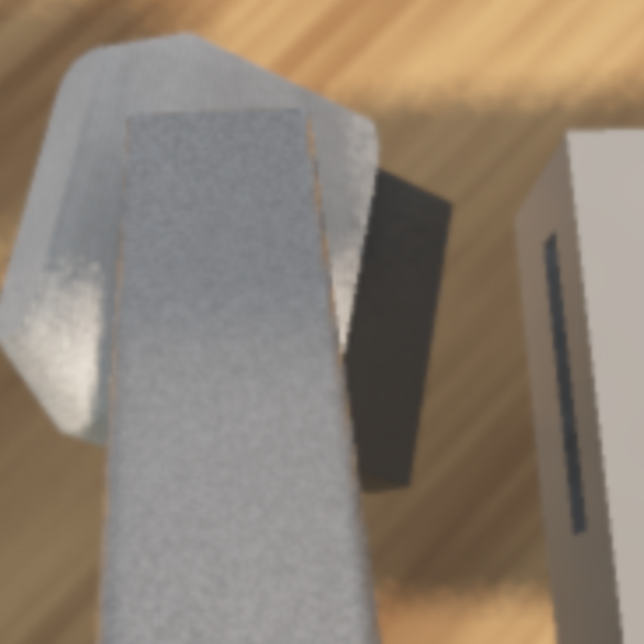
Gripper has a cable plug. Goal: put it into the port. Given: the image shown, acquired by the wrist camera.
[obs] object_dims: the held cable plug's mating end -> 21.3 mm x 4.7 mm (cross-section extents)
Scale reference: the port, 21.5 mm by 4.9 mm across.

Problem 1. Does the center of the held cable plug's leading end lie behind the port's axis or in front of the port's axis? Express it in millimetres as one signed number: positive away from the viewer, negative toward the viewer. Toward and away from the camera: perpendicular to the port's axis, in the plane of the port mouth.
-3
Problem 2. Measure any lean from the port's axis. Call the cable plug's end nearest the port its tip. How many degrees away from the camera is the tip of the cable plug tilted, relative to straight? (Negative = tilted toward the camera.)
28.8°
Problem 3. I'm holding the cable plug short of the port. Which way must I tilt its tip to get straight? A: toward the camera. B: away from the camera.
A
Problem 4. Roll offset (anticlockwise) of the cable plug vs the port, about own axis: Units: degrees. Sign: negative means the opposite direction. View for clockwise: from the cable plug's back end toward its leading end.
4.2
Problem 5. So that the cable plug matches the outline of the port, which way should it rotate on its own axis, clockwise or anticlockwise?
Clockwise
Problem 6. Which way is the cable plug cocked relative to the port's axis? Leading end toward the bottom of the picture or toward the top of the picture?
Down
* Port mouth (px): (564, 380)
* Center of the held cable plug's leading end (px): (414, 345)
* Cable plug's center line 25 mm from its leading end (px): (110, 216)
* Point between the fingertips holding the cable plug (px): (220, 189)
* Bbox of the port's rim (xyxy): [543, 228, 587, 536]
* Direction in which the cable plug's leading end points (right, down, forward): [0.83, 0.39, 0.39]
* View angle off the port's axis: 78.5 degrees
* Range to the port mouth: 12.1 cm
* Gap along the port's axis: 11 mm
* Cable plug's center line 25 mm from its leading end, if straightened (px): (61, 358)
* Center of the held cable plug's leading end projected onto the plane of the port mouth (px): (569, 339)
